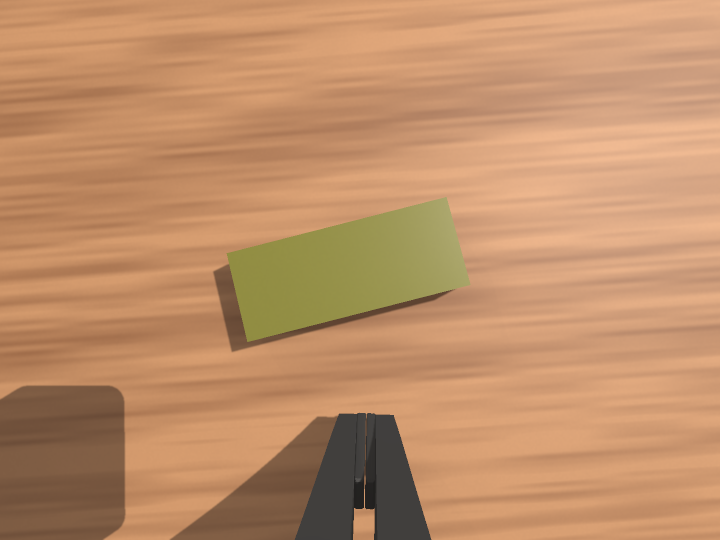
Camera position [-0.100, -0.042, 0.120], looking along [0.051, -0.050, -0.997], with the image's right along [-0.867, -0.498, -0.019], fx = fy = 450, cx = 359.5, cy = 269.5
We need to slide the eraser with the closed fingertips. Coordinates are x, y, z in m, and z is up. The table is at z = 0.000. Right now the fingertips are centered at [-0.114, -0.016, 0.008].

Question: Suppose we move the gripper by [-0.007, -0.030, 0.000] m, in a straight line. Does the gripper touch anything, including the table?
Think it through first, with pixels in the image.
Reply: Path of the gripper's tip: [366, 425] to [451, 334]
Height above the table: 0.008 m to 0.008 m
Nothing is in the way.
Answer: No.

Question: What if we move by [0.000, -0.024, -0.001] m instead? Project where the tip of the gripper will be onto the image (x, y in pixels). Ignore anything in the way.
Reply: [414, 338]

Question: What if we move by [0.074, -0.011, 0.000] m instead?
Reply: [134, 238]

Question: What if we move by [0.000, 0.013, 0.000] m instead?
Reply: [340, 471]

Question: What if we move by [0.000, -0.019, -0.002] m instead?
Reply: [404, 354]
